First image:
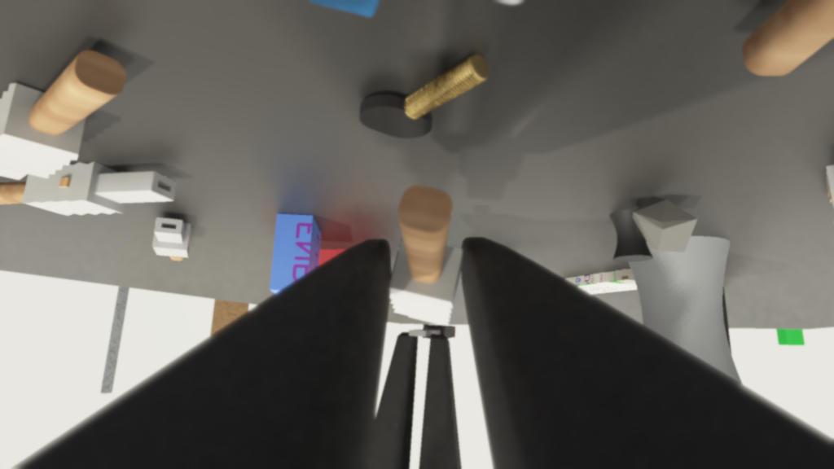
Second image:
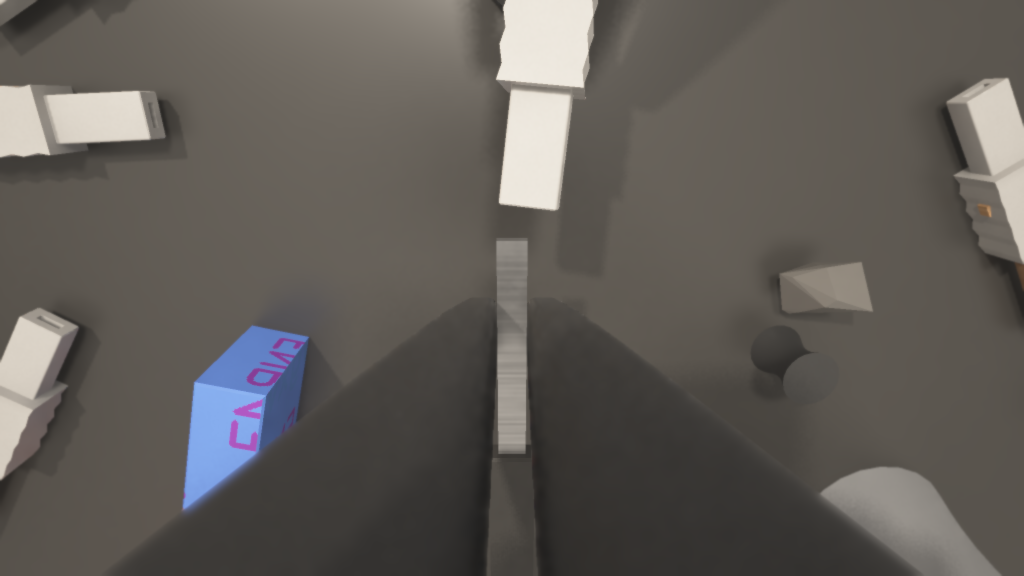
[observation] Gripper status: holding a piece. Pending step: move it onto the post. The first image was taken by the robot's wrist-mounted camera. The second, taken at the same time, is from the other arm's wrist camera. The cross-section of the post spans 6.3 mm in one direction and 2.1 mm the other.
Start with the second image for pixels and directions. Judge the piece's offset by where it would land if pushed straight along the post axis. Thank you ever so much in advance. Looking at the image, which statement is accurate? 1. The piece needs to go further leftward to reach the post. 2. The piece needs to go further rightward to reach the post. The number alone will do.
1

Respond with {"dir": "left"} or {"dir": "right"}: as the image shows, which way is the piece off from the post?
{"dir": "right"}

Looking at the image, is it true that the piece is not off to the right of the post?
No

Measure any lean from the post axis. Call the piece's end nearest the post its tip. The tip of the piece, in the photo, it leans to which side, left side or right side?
left

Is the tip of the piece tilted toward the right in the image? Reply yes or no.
no

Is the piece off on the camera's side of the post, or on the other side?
the other side

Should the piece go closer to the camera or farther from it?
Closer

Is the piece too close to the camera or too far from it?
Too far

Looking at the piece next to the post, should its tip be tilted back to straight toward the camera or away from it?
Its tip should be tilted back away from the camera.

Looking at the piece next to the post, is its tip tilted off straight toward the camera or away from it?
Its tip is tilted off toward the camera.
